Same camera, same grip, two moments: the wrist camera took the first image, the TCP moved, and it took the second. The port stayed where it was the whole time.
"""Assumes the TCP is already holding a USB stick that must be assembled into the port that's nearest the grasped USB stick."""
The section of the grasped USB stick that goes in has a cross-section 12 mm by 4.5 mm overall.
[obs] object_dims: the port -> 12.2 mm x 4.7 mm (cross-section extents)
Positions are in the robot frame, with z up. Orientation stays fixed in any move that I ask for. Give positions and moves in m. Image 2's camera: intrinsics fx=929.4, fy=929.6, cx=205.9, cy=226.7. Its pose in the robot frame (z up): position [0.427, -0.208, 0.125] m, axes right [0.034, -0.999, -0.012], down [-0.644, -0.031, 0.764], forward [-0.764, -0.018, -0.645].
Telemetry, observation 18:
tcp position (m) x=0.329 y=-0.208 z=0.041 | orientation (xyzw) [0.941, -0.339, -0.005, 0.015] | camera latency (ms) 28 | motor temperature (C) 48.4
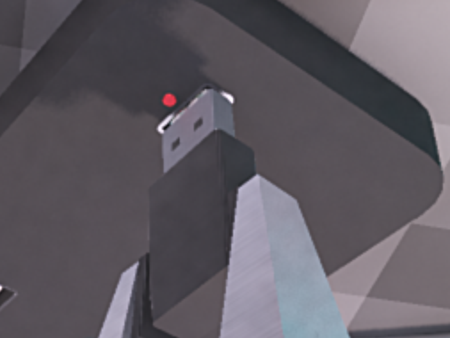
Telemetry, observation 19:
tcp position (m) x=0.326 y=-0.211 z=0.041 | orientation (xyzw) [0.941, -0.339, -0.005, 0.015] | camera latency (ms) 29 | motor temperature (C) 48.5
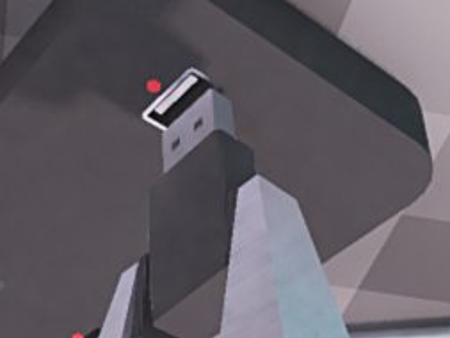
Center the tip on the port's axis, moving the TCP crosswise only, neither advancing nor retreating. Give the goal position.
x=0.327 y=-0.208 z=0.041
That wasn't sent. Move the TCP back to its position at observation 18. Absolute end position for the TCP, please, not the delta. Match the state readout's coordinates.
x=0.329 y=-0.208 z=0.041
